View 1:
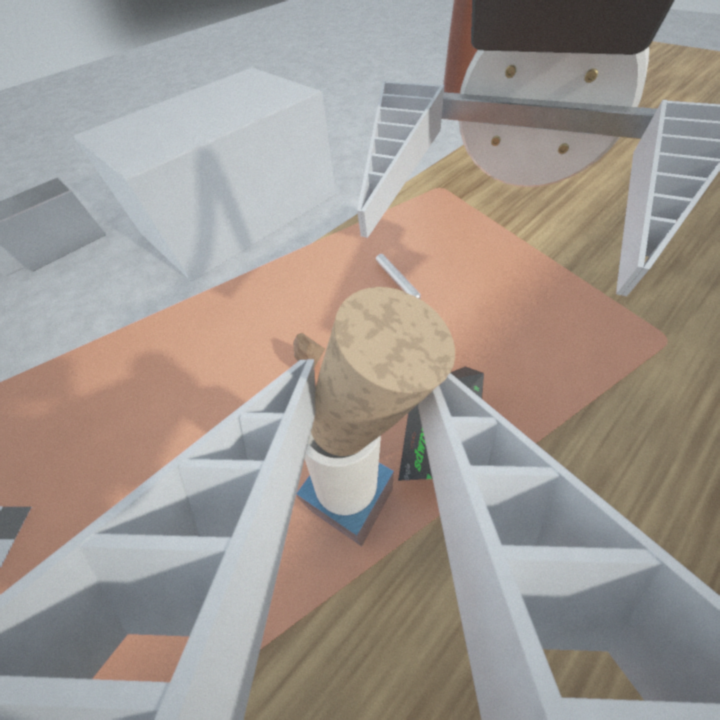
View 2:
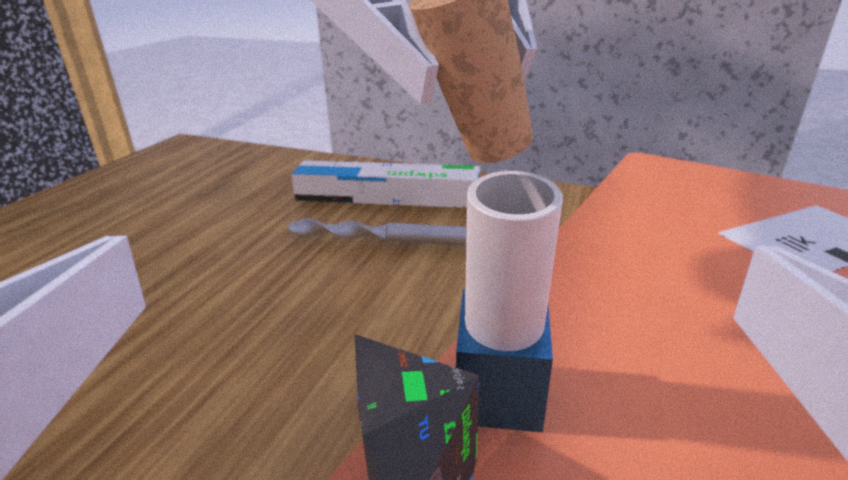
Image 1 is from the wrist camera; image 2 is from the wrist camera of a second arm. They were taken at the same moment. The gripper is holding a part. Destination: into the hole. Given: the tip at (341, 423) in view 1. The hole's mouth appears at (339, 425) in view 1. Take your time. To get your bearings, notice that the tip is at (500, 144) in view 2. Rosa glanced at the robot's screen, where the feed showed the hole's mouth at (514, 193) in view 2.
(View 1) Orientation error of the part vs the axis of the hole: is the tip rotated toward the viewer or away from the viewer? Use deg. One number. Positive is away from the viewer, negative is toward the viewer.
+9

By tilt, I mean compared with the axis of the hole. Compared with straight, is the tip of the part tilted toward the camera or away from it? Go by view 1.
The tip is tilted 9° away from the camera.

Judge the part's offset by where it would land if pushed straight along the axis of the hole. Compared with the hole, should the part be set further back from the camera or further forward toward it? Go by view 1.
Further back

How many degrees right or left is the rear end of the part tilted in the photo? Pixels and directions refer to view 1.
15° right.

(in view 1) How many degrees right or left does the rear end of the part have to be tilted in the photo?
15° left.

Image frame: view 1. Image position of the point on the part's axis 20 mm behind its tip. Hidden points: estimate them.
(361, 392)

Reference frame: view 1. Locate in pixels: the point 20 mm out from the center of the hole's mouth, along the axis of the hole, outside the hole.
(335, 391)

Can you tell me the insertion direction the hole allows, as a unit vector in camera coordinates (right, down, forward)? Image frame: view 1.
[0.01, 0.63, 0.77]

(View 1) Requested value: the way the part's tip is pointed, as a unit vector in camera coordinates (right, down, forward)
[-0.27, 0.52, 0.81]

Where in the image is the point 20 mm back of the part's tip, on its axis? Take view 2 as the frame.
(481, 80)

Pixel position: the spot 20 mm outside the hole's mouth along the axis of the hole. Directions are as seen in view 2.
(519, 129)

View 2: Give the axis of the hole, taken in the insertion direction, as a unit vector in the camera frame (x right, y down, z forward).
[0.03, 0.81, 0.59]

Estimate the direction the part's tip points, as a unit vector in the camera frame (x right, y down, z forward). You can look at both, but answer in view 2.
[0.33, 0.75, 0.57]

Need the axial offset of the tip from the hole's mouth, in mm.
13.2

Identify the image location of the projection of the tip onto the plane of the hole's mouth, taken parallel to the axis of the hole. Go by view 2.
(498, 184)

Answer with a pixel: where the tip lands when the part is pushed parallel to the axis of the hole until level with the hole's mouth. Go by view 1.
(343, 443)
